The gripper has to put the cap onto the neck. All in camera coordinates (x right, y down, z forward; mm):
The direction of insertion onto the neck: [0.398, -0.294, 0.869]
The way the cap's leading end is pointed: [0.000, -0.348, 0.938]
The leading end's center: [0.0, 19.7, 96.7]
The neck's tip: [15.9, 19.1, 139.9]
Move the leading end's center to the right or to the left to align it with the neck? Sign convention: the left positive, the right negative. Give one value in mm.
1.8
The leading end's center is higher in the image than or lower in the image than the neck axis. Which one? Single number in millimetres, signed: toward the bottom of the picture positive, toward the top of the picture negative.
-13.3
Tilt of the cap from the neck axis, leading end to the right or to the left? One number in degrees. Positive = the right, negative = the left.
-23
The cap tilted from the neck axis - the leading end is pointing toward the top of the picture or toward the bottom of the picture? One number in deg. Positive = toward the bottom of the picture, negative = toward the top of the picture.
-2
